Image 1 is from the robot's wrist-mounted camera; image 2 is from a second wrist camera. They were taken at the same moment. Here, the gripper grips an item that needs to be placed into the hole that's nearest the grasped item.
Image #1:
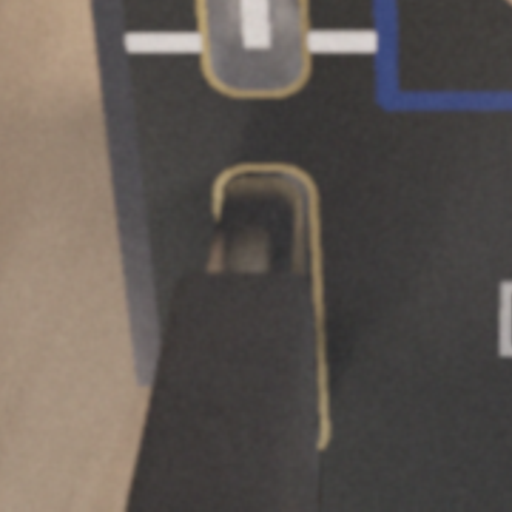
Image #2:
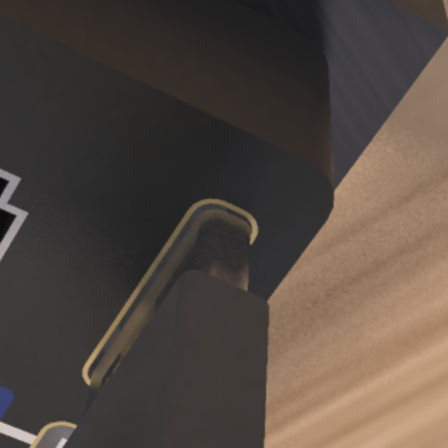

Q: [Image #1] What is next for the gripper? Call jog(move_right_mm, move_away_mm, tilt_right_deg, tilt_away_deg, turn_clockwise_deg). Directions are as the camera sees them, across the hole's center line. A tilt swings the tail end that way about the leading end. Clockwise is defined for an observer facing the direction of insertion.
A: jog(0.2, -0.1, 0, 0, 0)
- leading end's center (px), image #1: (270, 321)
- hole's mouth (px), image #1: (273, 319)
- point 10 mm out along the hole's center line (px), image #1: (258, 429)
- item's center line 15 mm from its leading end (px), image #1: (246, 494)
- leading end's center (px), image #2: (168, 305)
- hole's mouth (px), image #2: (166, 303)
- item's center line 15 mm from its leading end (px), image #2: (150, 430)
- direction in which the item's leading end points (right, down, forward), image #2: [0.00, -0.44, 0.90]
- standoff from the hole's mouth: 0.02 cm
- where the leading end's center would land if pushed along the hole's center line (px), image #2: (169, 304)
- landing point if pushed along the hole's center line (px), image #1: (270, 319)
